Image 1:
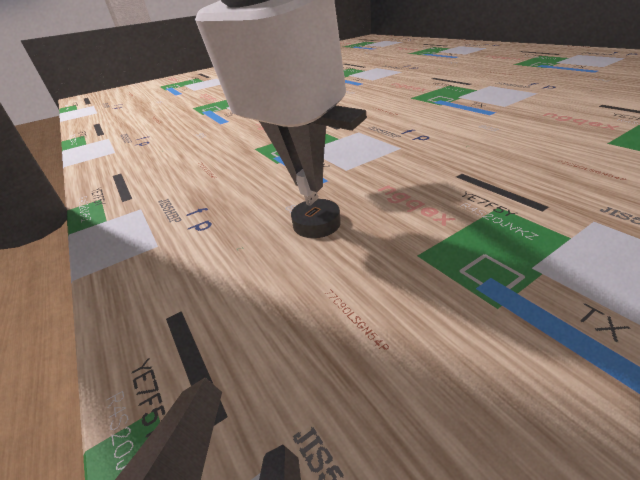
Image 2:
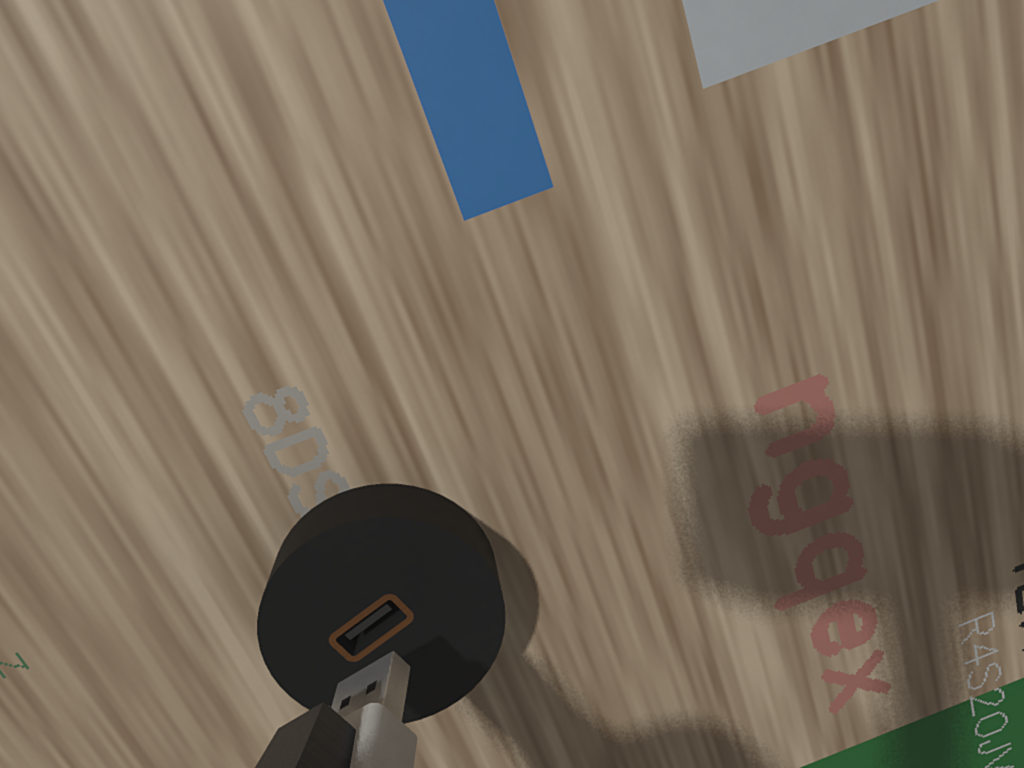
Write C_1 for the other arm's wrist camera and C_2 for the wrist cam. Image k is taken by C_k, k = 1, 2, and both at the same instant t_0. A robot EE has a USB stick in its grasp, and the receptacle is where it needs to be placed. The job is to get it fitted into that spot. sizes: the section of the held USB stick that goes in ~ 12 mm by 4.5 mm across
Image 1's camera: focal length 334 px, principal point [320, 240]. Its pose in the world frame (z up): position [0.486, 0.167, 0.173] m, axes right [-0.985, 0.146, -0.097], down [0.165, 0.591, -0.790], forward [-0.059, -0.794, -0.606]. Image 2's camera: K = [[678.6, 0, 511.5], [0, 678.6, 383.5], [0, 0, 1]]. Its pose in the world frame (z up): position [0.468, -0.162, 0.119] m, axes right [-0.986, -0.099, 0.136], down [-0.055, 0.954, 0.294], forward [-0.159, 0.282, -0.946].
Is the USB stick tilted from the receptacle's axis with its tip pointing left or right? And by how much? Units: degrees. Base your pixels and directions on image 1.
6 deg right

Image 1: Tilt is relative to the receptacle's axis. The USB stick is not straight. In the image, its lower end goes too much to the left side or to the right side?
right

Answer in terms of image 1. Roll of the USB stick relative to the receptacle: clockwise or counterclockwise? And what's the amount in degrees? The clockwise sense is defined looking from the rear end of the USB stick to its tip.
0 deg

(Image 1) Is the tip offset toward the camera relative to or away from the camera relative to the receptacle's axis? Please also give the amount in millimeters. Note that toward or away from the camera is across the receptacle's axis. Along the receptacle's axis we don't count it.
0.6 mm toward

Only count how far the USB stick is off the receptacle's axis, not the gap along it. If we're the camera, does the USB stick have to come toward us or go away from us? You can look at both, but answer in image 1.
away from us

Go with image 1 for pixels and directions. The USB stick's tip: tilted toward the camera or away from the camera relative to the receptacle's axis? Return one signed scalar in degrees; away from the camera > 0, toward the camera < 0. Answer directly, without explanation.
7

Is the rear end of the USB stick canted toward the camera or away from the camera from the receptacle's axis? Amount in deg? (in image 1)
7 deg toward
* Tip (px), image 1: [312, 201]
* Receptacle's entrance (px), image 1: [312, 211]
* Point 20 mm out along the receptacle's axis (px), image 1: [310, 192]
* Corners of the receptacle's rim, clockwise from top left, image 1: [305, 214], [315, 207], [319, 209], [310, 216]
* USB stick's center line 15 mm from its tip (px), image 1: [308, 187]
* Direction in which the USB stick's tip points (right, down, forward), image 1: [0.19, 0.69, 0.70]
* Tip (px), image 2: [374, 674]
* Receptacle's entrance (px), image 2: [371, 628]
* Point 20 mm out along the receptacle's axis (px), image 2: [363, 712]
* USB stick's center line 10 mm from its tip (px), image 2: [362, 727]
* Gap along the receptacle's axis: 11.0 mm
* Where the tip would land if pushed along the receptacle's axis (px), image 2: [377, 631]
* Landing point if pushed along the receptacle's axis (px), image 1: [314, 212]
